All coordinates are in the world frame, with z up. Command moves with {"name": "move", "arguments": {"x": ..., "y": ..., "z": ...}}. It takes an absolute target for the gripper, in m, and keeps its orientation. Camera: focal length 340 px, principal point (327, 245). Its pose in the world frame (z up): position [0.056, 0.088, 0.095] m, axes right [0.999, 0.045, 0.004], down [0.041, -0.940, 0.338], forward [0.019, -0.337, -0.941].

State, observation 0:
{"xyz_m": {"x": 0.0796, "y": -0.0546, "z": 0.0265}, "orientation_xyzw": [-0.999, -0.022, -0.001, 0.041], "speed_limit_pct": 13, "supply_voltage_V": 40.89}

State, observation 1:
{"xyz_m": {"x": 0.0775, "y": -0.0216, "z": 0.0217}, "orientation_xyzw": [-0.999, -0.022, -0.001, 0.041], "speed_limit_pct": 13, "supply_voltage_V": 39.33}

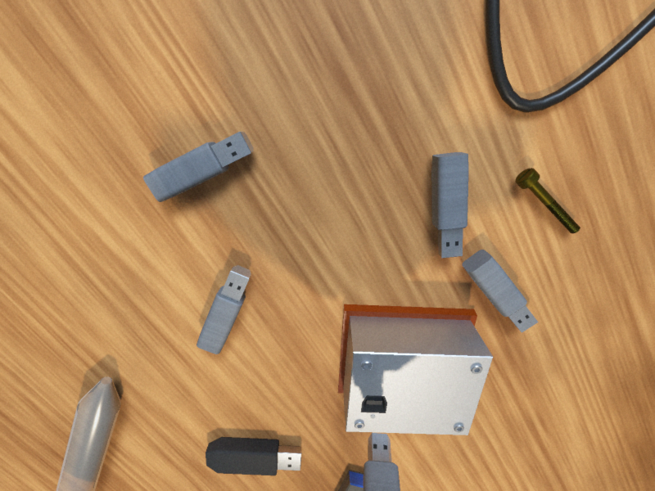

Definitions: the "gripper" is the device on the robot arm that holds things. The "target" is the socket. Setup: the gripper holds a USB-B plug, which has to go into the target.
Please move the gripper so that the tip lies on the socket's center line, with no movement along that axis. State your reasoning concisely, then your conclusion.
Now at {"x": 0.0775, "y": -0.0216, "z": 0.0217}
Move by {"x": 0.0000, "y": 0.0013, "z": 0.0001}
x: 0.0775 + 0.0000 = 0.0775
y: -0.0216 + 0.0013 = -0.0203
z: 0.0217 + 0.0001 = 0.0218
Answer: {"name": "move", "arguments": {"x": 0.0775, "y": -0.0203, "z": 0.0218}}
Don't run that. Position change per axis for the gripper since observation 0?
{"x": -0.0021, "y": 0.0330, "z": -0.0048}
